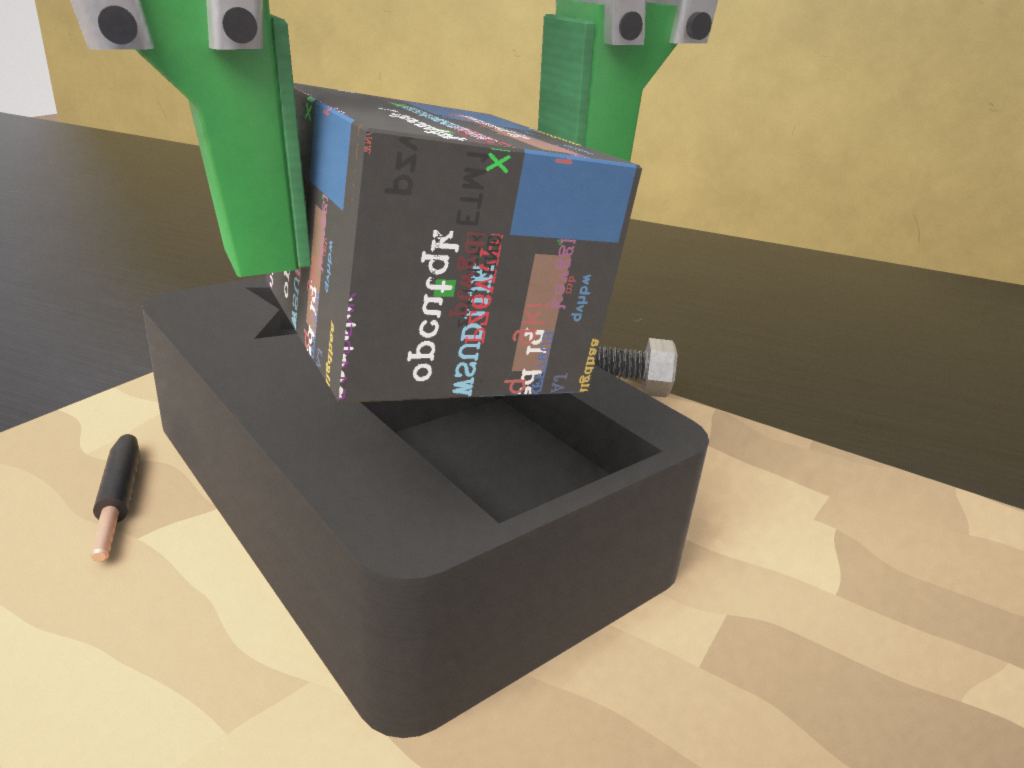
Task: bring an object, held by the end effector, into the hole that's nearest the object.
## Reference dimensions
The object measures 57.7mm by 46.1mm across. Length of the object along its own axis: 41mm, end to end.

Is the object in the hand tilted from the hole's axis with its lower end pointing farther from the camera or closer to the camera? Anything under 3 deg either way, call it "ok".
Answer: Closer
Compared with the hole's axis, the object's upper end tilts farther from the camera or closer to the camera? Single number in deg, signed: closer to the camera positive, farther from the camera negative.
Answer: -5
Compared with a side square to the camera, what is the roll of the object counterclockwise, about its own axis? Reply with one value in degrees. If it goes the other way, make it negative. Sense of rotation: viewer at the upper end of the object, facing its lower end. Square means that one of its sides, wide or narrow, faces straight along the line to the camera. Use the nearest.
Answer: 23
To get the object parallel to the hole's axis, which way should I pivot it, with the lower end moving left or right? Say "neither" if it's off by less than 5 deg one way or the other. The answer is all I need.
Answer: Right
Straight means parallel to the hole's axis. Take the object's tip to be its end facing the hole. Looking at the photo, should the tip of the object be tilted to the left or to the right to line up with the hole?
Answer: To the right.
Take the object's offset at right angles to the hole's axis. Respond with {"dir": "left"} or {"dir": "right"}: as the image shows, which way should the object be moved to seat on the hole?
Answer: {"dir": "right"}
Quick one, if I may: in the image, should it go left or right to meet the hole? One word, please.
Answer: right
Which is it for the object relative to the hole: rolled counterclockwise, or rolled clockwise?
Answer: Clockwise
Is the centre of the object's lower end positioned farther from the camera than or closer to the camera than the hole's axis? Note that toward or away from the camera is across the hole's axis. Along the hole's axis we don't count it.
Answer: Closer
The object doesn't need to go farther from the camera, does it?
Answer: Yes, it does.
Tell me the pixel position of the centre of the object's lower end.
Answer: [414, 333]
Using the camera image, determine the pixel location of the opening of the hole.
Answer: [501, 421]
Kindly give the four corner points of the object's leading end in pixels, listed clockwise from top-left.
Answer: [265, 283], [462, 289], [587, 393], [338, 404]
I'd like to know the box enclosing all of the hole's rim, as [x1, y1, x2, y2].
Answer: [351, 352, 662, 523]
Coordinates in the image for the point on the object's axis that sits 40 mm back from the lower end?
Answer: [443, 124]
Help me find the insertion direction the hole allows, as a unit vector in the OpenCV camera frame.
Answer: [-0.08, 0.88, 0.47]
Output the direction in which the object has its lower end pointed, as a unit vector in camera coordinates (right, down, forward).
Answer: [-0.18, 0.90, 0.39]
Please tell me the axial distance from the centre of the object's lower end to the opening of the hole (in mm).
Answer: 28.3 mm
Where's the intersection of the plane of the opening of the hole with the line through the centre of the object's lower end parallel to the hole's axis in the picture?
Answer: [412, 453]
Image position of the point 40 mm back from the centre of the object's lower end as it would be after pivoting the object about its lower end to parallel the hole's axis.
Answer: [417, 123]
